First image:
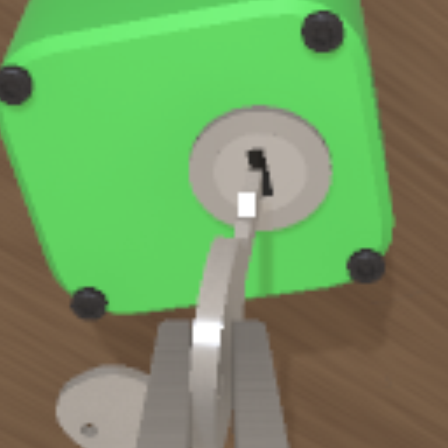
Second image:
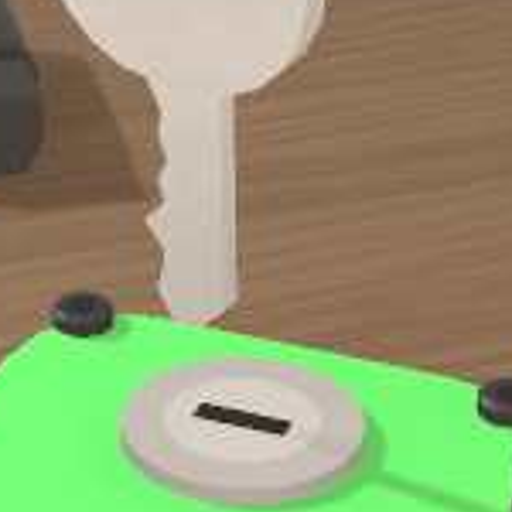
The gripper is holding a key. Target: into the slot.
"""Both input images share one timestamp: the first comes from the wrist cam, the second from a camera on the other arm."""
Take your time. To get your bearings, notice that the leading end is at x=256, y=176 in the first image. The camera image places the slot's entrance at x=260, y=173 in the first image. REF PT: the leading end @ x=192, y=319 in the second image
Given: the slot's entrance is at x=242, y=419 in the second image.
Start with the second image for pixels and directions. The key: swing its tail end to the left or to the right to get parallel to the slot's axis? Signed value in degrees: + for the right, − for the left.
+2

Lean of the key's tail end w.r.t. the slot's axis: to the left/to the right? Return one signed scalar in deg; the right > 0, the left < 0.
-2

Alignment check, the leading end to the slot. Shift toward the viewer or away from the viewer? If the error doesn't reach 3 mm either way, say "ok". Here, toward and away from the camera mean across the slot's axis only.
ok

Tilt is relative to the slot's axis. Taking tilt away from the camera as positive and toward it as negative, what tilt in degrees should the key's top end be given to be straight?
+5°

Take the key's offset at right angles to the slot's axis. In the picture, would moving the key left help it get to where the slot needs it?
No

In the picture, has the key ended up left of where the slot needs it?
Yes

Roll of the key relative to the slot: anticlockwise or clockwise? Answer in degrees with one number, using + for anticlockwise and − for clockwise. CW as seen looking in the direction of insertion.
-12

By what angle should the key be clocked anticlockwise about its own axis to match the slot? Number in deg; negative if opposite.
+12
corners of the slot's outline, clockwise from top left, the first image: x=245, y=150, x=263, y=147, x=273, y=195, x=257, y=197
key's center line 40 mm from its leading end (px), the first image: x=213, y=368
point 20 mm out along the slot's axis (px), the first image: x=257, y=252
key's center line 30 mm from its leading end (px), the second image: x=182, y=8
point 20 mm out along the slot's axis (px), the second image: x=249, y=219
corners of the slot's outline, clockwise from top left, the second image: x=202, y=402, x=293, y=422, x=284, y=437, x=191, y=416
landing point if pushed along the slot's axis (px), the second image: x=190, y=404
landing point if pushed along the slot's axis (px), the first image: x=257, y=143

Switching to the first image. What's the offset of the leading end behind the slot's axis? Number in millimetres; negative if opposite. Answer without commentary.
-5

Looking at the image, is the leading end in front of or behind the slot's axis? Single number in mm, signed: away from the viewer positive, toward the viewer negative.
-5
